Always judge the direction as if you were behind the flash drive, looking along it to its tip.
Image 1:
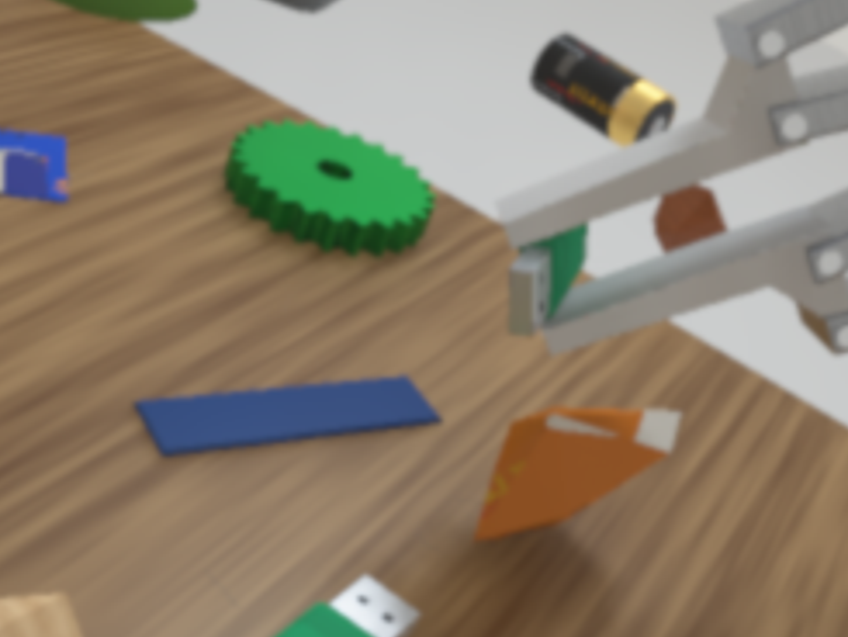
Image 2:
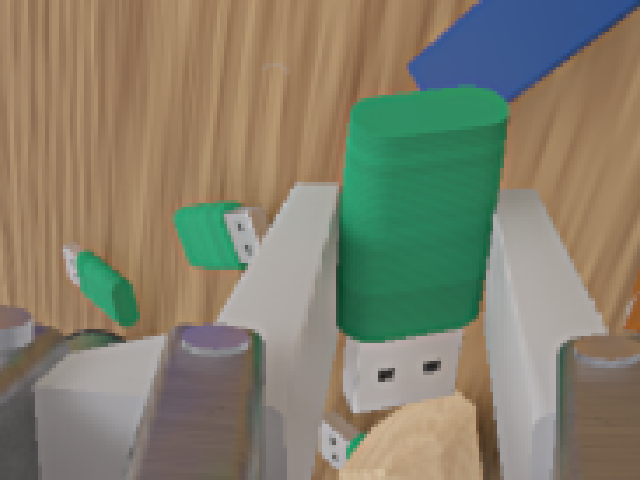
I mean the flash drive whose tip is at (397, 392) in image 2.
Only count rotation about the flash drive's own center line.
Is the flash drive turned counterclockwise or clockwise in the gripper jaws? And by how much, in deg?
counterclockwise, 20 degrees

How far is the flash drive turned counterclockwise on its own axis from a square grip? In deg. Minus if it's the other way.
20
